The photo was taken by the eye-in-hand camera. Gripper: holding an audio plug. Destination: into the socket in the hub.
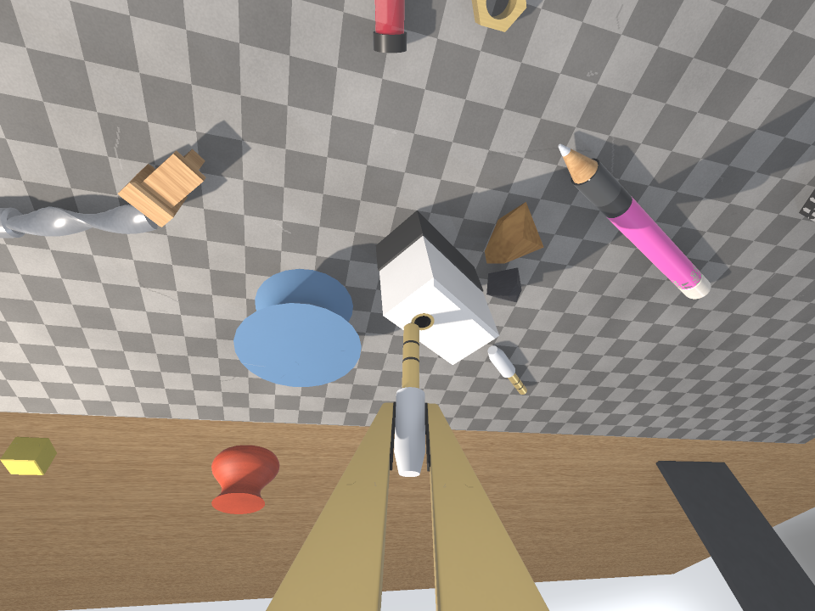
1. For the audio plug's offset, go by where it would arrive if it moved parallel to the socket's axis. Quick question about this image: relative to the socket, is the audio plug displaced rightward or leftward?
It's displaced leftward.

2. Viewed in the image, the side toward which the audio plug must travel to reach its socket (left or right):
Right

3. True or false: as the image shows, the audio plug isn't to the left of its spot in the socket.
False

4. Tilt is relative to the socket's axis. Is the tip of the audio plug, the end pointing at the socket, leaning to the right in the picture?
Yes

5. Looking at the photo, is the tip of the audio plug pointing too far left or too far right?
It's pointing too far right.

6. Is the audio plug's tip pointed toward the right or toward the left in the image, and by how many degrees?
Toward the right, 8°

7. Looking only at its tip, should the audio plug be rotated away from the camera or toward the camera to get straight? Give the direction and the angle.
Away from the camera, 9°

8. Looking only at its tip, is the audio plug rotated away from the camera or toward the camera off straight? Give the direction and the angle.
Toward the camera, 9°

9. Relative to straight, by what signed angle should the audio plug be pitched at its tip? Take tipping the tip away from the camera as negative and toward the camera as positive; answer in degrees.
-9°
